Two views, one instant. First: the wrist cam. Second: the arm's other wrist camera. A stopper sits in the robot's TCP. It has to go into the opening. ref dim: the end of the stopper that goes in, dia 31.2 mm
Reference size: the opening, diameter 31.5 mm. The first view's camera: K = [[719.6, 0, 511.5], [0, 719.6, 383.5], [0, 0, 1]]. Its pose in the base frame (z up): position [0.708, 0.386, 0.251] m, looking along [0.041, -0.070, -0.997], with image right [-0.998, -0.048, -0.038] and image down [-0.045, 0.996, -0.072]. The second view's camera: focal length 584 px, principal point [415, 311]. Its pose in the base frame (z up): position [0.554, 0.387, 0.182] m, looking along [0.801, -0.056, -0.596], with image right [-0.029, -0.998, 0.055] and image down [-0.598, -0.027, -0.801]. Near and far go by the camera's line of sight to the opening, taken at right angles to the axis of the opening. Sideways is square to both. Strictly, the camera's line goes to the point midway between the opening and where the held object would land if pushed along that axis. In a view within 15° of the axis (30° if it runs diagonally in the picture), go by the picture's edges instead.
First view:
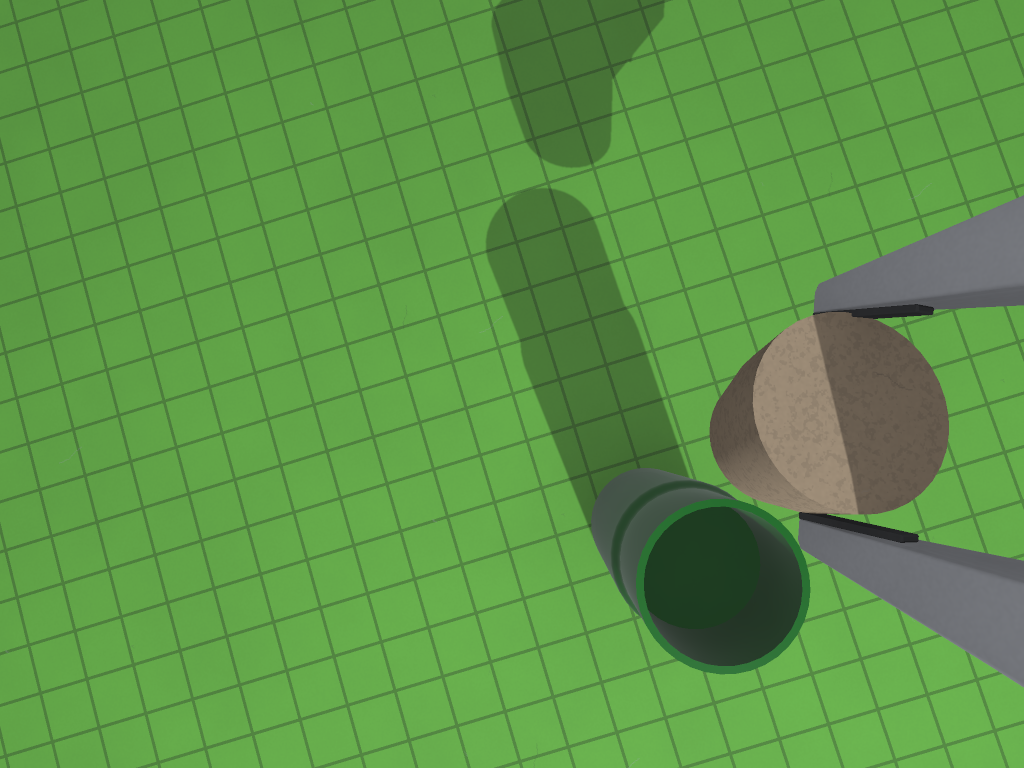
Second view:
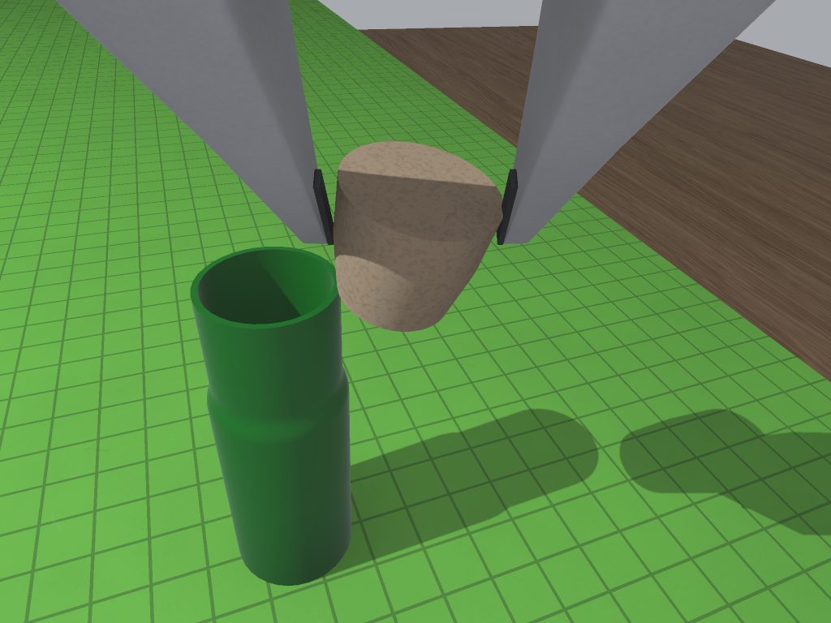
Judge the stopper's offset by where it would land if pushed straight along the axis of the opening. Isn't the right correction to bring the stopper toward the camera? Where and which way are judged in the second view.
No

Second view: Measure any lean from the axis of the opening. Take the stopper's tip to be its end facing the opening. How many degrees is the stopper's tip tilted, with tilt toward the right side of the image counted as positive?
-8.9°

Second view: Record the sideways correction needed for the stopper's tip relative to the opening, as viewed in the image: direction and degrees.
Right, 8.9°

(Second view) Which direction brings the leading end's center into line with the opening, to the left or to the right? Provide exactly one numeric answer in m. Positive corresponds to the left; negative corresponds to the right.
+0.029

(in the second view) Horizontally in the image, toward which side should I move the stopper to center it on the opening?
The left.

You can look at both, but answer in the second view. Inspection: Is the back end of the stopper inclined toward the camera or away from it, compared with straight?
The back end is inclined 9.2° toward the camera.

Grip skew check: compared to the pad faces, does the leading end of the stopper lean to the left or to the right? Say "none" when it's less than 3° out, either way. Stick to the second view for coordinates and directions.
Left
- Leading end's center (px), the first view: [772, 437]
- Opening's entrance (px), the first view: [722, 585]
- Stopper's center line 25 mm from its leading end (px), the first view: [843, 412]
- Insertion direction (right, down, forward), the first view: [0.04, 0.07, 1.00]
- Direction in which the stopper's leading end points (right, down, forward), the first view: [-0.11, 0.23, 0.97]
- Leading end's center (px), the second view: [394, 289]
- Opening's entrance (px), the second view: [267, 283]
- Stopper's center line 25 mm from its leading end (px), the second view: [419, 197]
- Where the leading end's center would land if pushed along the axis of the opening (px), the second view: [393, 306]
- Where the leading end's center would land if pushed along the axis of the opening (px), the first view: [765, 437]

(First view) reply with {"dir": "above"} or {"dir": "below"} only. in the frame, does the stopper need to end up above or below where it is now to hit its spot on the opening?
{"dir": "below"}
